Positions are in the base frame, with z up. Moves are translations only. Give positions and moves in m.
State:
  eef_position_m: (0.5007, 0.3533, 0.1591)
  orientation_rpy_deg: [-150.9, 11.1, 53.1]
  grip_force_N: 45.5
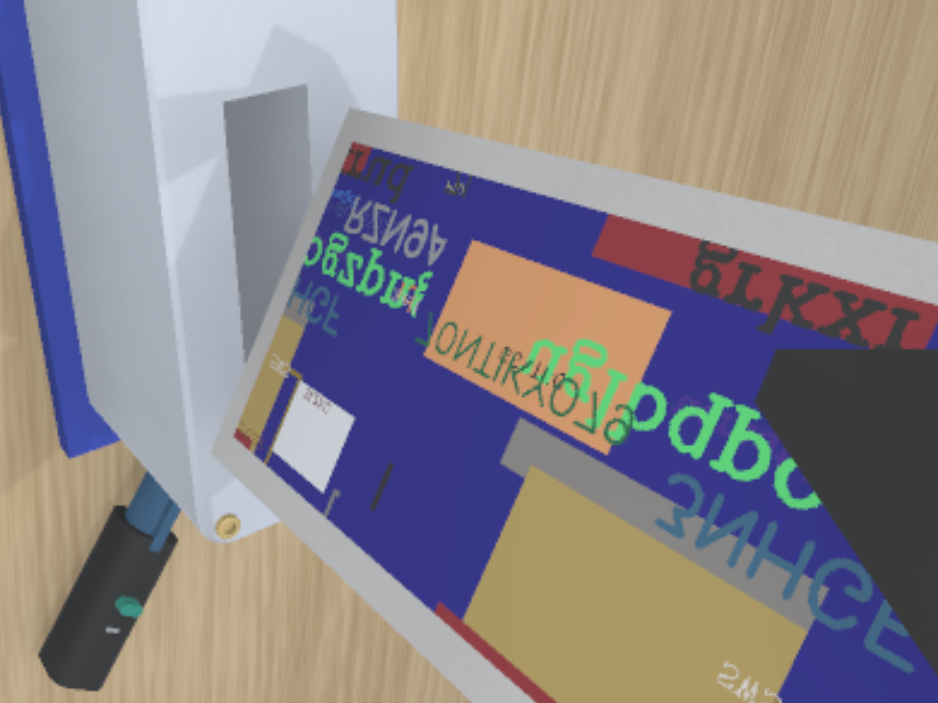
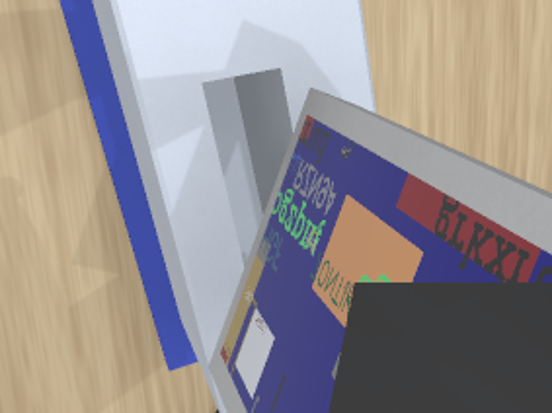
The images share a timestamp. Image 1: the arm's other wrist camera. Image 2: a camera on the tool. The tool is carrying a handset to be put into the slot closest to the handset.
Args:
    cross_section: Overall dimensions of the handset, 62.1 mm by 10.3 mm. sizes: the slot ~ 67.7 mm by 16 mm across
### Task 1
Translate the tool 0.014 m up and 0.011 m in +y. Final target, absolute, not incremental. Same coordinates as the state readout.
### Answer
(0.5007, 0.3643, 0.1731)
